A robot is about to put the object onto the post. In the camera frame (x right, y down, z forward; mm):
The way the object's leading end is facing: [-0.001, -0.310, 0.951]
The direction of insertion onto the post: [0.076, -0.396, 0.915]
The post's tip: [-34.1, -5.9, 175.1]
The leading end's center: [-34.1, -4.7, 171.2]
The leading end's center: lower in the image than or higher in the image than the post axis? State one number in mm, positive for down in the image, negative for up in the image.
-0.5
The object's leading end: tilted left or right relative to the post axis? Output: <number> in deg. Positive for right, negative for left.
-4.4
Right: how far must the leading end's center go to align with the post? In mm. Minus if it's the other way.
-0.3
